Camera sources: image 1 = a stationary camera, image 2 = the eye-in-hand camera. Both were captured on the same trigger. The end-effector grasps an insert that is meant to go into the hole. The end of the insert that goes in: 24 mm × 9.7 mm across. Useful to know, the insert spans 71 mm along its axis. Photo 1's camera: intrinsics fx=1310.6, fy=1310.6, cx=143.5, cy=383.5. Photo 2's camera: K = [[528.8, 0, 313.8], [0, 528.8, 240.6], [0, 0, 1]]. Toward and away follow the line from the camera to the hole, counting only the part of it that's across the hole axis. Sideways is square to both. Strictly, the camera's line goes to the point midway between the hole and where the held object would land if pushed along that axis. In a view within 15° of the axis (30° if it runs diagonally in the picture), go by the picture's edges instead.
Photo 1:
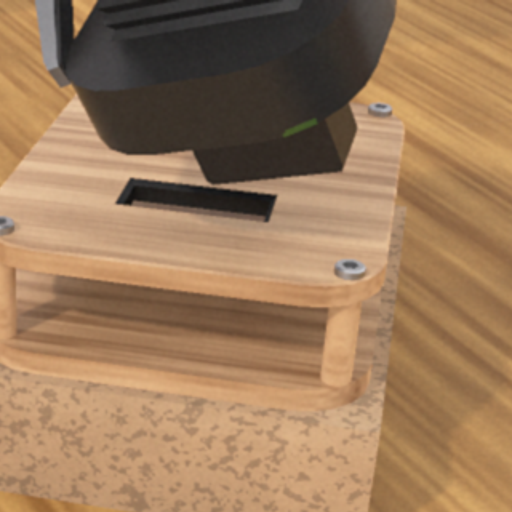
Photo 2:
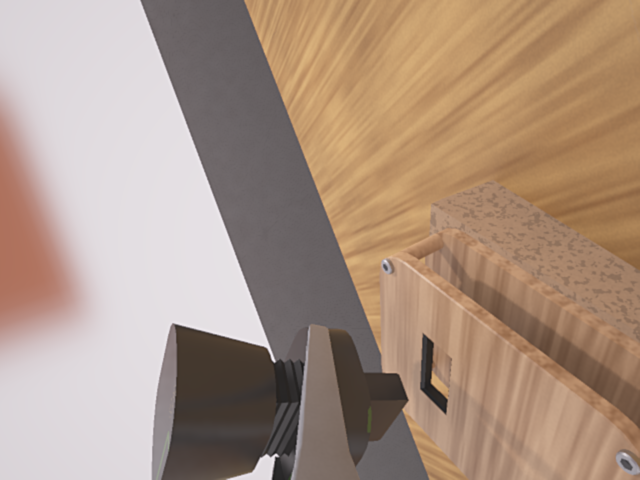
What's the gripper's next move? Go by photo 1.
Swing the insert's rear end 24° right and 15° away from the camera, pivoting on its tip. Turn it 11° counterclockwise, as seen from its rear end. Shift the insert 13.9 mm left and 8.8 mm away from the camera. Then slide it straight in.

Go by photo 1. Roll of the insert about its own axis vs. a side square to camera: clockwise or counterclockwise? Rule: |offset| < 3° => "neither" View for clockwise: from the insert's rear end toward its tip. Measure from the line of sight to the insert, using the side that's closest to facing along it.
clockwise

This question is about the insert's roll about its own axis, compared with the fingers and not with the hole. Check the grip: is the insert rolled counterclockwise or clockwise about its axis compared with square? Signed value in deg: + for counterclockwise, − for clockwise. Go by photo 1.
-17

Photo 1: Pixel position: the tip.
(283, 160)

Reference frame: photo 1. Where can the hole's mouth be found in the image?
(197, 199)

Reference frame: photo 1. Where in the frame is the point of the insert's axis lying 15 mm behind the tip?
(252, 85)

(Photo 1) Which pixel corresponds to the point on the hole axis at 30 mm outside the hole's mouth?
(207, 27)

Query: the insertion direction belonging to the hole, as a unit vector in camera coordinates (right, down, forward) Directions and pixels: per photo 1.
[-0.03, 0.85, 0.52]

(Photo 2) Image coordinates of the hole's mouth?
(434, 374)

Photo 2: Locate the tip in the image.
(389, 407)

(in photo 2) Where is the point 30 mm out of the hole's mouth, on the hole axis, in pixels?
(353, 425)

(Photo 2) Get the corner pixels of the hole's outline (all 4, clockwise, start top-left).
(424, 336), (449, 358), (444, 411), (422, 389)

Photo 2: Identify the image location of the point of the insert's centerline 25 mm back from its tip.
(317, 408)

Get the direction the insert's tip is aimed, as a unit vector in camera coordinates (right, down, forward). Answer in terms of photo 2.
[0.93, 0.09, 0.35]

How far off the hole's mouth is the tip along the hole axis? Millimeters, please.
11.7 mm

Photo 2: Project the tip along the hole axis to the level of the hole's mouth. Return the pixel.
(418, 390)

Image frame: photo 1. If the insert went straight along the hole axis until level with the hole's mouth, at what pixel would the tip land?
(276, 225)
